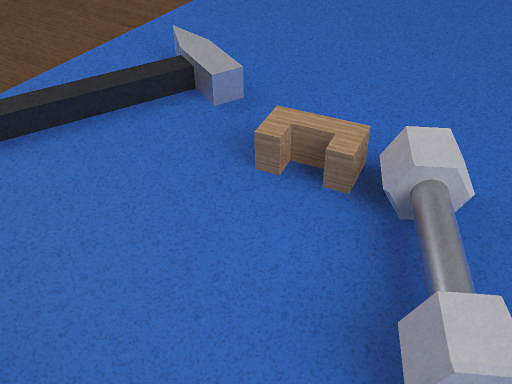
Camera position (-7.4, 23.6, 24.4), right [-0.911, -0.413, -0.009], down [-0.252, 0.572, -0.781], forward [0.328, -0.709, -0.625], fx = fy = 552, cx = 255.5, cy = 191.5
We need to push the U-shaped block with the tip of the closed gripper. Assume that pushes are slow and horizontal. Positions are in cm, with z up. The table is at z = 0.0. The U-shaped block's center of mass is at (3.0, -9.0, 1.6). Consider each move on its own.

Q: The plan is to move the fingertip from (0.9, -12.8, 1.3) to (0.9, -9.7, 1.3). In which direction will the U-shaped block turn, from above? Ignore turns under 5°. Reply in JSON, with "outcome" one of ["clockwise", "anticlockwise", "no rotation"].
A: {"outcome": "clockwise"}

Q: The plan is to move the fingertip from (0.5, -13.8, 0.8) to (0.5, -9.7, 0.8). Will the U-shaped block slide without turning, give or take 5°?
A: No

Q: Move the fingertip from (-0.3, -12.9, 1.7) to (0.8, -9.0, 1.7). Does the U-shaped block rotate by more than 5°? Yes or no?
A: Yes

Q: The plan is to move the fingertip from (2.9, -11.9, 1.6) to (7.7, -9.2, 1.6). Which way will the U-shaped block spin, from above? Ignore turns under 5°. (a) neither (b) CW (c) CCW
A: c

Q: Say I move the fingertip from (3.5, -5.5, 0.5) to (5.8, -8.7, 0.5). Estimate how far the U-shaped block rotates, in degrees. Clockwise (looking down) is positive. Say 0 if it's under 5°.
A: 44

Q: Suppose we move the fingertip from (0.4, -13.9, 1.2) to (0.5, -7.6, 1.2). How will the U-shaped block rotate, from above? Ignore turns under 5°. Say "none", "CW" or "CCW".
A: CW
